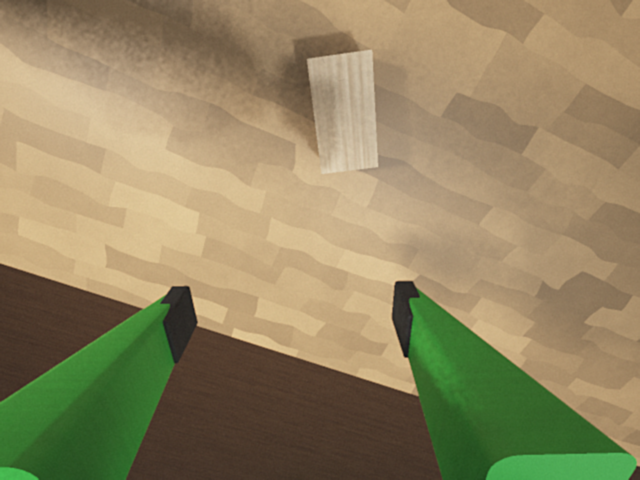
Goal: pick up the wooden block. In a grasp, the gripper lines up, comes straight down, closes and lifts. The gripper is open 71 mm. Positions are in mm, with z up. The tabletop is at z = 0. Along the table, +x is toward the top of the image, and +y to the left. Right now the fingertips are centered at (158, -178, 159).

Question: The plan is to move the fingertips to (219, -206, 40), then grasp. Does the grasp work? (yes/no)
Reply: yes
